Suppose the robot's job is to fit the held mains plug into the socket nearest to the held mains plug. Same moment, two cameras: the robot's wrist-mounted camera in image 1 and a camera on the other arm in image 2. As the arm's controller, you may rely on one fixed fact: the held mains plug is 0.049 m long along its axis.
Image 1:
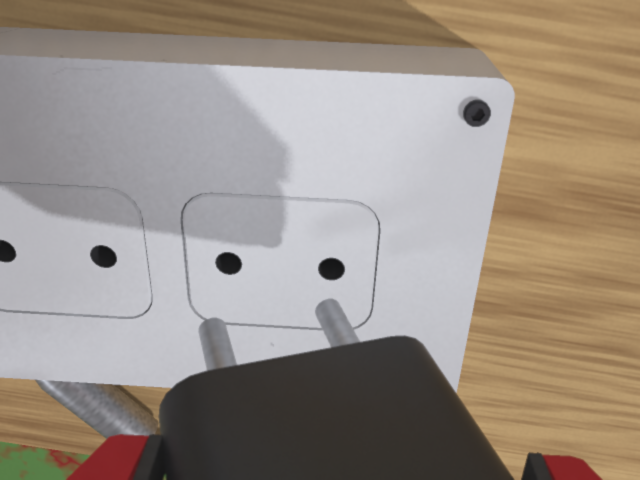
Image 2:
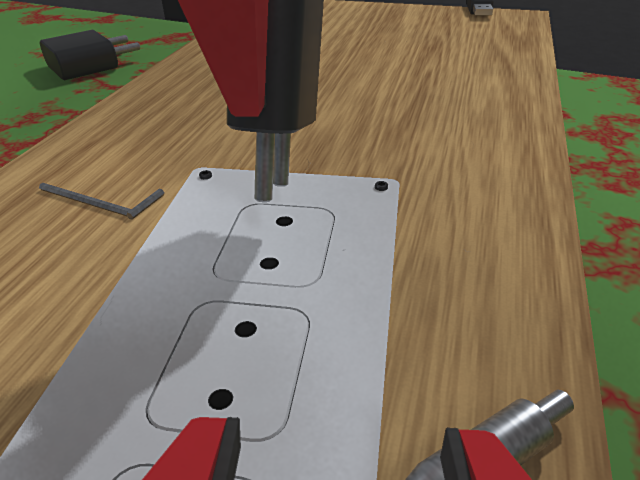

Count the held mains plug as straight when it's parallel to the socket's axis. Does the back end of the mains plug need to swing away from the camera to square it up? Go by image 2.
No

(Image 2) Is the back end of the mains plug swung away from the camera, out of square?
Yes

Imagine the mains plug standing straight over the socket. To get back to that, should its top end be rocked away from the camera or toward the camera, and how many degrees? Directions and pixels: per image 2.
Toward the camera, 19 degrees.

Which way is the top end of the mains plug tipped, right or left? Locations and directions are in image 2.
It's tipped right.

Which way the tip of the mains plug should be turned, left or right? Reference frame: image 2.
It should be turned to the right.
